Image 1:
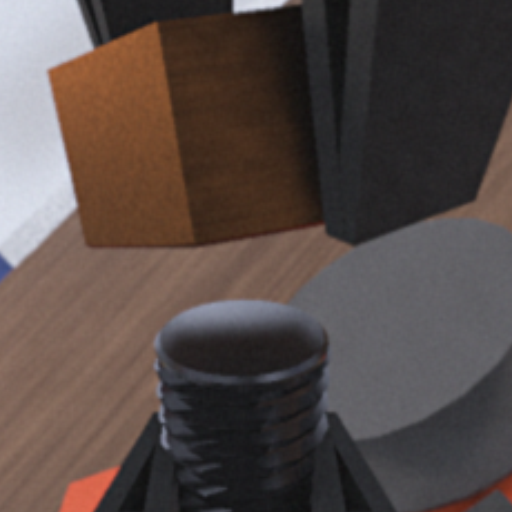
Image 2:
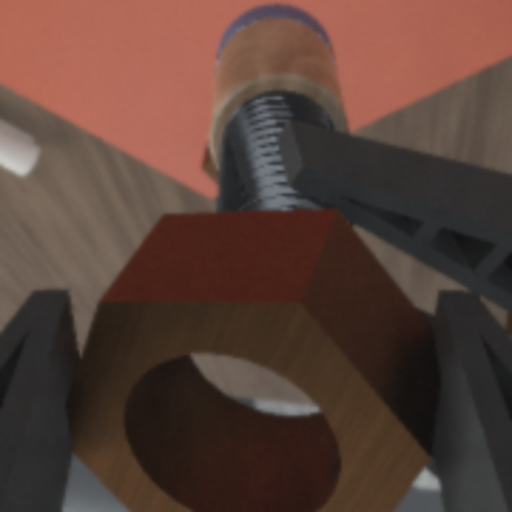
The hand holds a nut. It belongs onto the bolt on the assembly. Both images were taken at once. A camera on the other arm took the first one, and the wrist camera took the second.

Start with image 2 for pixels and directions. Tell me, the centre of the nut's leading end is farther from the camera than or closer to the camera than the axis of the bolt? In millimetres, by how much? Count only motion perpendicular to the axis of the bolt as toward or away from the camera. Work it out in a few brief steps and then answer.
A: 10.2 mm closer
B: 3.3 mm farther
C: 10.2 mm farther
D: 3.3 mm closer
Image 2: leading end at (273, 339), bolt at (288, 306)
Image 1: leading end at (260, 218), bolt at (241, 334)
Let g be the gap along the axis, d the offset away from image 2's camera, and s the offset to the right in image 2
s ≈ -1.5 mm
In image 2 it looks 2.8 mm out along the axis: 0.58 g + 0.81 d + 0.01 s = 2.8
In image 1 it looks 9.8 mm out along the axis: 0.89 g - 0.26 d - 0.38 s = 9.8
Solving: g = 9.4 mm, d = -3.3 mm
=> D
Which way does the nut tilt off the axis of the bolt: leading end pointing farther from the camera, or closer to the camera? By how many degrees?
farther, 1°
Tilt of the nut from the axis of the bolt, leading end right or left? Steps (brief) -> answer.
Leading end at (273, 339)
10 mm back along its center line: (242, 414)
If it were straight, that would be at (275, 418)
The difference has a component of 33.1 px left
At about 12.85 px/mm, that's 33.1 / 12.85 = 2.6 mm
Its tail end leans asin(2.6 / 10) = 15° that way, so its leading end points right
=> right
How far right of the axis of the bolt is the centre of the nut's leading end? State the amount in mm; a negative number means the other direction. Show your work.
Leading end at (273, 339), bolt at (288, 306)
Gap along the axis ≈ 9.4 mm
Pushed straight on, it lands at (271, 279)
Its miss has a component of 15.9 px left
Scale that way ≈ 10.27 px/mm
Offset = 15.9 / 10.27 = 1.5 mm
=> -1.5
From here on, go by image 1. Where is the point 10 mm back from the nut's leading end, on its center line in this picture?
(243, 93)
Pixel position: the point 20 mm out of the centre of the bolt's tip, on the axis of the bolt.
(236, 91)
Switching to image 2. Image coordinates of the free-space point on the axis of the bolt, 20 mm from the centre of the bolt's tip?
(296, 454)
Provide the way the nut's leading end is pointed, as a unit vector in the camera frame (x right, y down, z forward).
[0.28, -0.48, 0.83]
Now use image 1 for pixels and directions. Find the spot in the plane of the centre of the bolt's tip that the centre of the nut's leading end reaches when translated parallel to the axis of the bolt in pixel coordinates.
(261, 318)
